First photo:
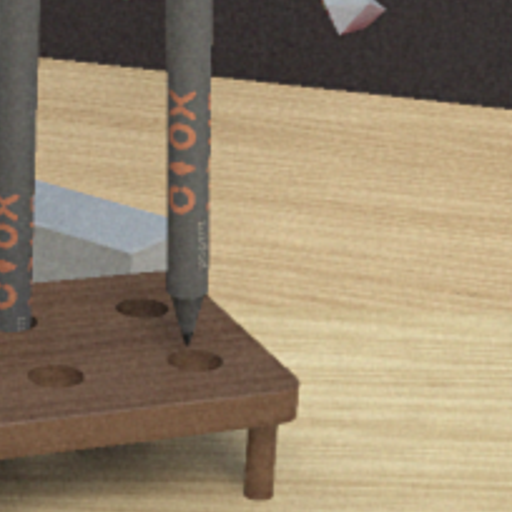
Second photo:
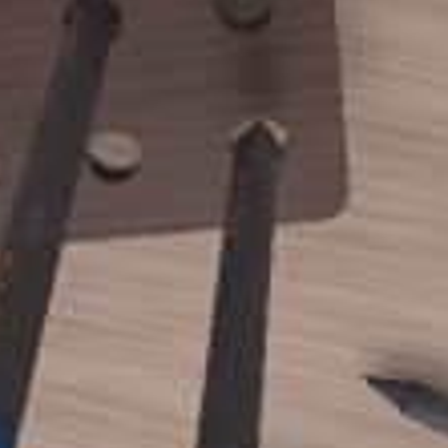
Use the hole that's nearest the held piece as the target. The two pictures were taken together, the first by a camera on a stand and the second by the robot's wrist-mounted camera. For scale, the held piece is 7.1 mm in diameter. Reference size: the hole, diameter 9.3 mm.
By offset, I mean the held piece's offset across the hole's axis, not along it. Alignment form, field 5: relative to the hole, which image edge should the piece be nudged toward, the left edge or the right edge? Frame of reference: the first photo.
Right edge
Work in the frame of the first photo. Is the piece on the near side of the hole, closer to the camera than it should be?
No
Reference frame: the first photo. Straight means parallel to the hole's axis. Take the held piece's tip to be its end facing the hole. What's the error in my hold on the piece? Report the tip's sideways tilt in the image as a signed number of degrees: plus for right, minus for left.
2°
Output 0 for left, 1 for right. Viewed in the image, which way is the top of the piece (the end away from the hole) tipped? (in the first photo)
0
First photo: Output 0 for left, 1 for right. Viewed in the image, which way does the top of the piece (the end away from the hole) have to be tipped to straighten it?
1
